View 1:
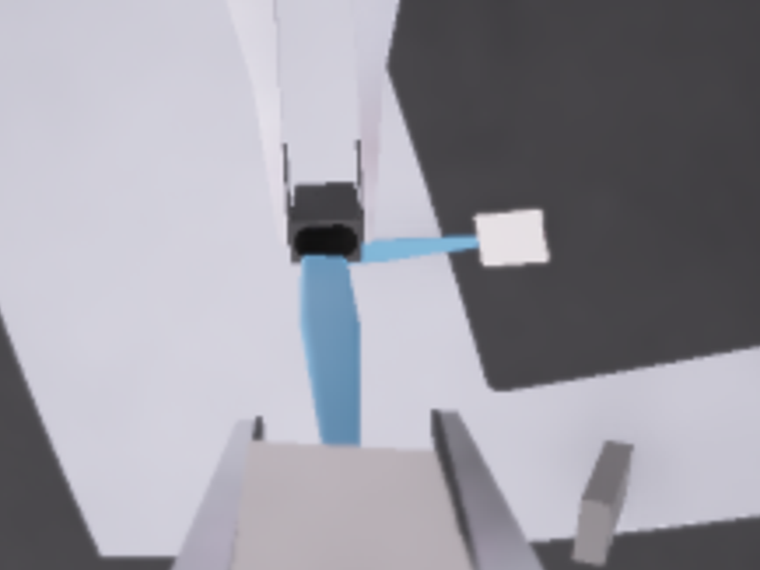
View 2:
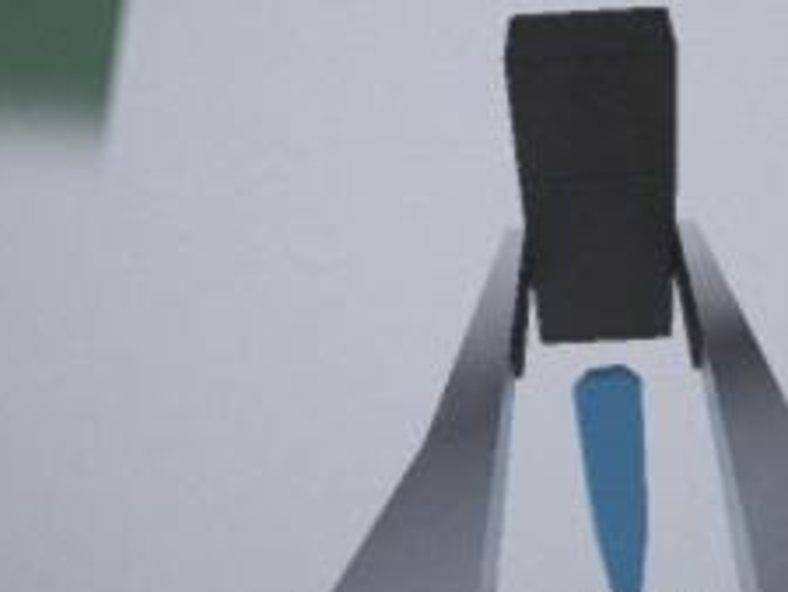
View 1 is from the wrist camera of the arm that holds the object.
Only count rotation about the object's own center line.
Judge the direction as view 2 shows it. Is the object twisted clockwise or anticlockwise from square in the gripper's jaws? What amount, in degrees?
Anticlockwise, 7°
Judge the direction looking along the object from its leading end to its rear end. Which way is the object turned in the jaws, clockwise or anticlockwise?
Anticlockwise
